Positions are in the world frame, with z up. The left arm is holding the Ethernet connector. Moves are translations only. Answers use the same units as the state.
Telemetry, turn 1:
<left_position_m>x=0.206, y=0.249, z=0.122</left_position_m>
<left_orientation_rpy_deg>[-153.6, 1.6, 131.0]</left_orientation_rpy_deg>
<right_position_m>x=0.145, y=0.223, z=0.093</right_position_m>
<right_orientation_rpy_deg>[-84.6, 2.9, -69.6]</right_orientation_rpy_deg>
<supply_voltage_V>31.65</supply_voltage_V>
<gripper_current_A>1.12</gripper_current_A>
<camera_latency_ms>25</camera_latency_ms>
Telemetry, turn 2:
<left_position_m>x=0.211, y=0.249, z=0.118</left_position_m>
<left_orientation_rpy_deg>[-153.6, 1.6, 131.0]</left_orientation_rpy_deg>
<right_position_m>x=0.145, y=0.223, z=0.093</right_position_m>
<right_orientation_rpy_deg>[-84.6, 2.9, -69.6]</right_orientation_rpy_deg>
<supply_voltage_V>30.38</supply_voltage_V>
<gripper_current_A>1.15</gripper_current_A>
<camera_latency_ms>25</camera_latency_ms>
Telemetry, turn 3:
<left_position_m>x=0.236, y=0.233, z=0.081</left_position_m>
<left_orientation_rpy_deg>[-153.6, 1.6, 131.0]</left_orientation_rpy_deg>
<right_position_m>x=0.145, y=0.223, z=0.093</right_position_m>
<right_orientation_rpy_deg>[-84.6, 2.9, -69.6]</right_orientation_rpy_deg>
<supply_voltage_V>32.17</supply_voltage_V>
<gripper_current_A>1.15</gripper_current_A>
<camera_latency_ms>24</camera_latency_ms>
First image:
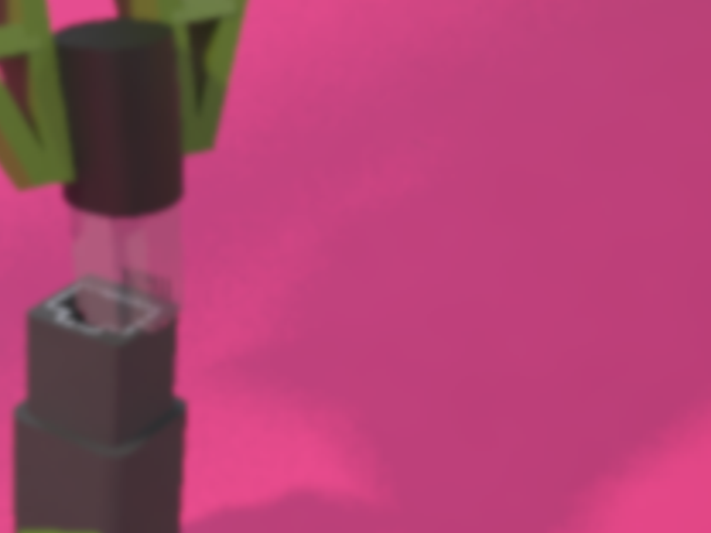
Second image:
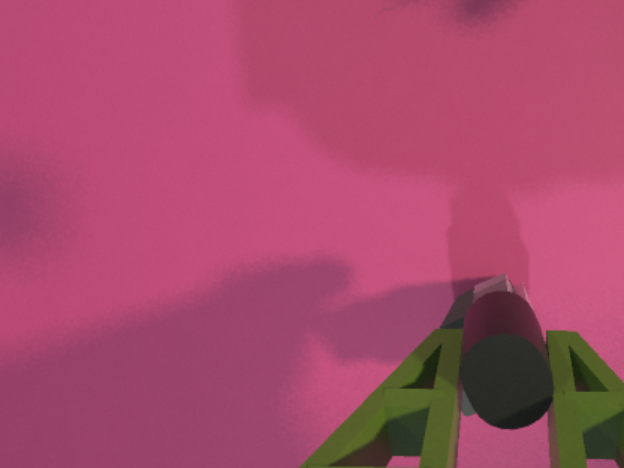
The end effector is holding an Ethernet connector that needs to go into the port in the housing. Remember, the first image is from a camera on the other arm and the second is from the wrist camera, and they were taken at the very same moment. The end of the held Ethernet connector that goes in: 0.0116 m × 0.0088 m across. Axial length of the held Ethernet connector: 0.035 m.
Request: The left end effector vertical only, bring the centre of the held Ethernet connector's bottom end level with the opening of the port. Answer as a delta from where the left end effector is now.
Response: x=0.000, y=0.000, z=-0.009
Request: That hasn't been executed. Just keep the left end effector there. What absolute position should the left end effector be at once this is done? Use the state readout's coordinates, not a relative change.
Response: x=0.236, y=0.233, z=0.081
